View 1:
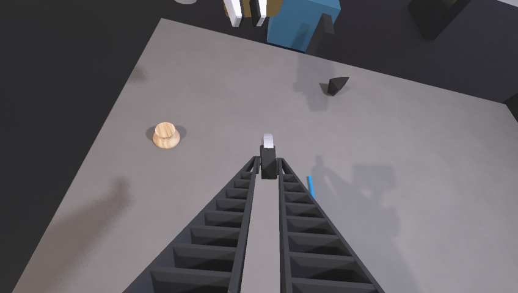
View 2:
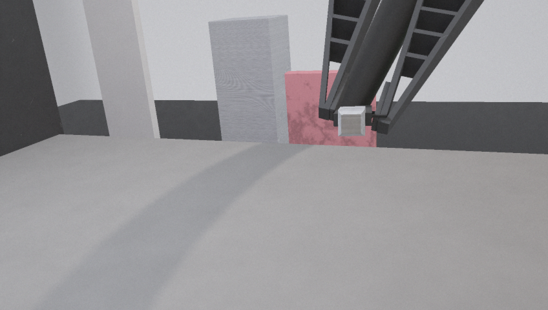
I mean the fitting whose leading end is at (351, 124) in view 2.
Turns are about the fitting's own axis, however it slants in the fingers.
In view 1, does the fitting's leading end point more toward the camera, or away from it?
away
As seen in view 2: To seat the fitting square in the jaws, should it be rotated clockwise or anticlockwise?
clockwise
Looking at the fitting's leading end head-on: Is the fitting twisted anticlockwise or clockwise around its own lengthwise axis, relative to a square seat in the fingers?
anticlockwise
